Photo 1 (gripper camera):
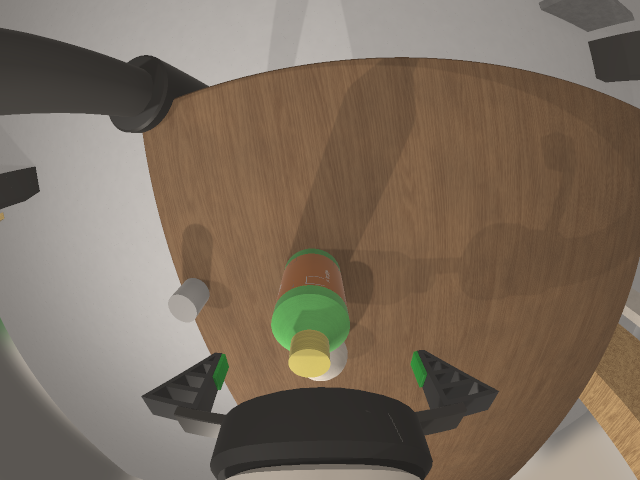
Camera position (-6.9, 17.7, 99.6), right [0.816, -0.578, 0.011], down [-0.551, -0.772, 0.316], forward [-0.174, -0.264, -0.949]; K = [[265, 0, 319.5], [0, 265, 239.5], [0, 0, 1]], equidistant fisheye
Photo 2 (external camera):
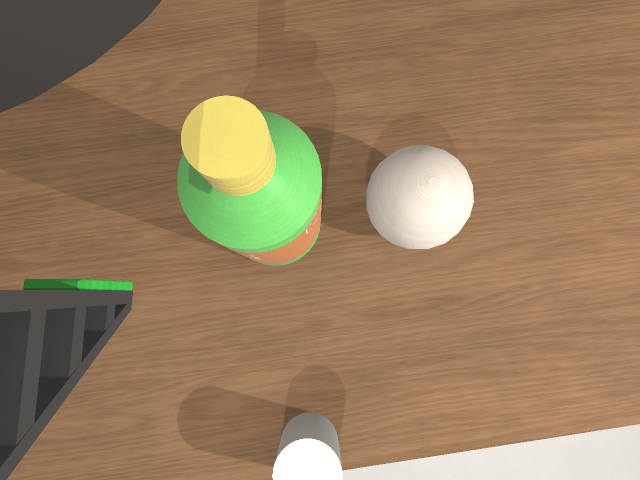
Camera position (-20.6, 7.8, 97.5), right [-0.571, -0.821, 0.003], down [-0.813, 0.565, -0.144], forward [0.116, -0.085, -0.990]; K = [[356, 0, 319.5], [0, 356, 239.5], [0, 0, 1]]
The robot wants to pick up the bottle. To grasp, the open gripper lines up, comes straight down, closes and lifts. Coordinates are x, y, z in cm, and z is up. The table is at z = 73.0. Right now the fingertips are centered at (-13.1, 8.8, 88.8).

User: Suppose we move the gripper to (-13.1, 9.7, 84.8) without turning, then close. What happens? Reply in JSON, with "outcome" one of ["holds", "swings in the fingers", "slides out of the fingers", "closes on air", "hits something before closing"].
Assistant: {"outcome": "closes on air"}

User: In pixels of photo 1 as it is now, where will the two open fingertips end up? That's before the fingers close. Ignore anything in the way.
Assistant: (232, 312) and (388, 311)

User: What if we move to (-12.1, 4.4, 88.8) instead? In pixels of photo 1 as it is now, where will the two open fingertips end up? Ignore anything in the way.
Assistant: (287, 396) and (447, 383)

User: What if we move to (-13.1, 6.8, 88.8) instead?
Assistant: (250, 380) and (423, 374)
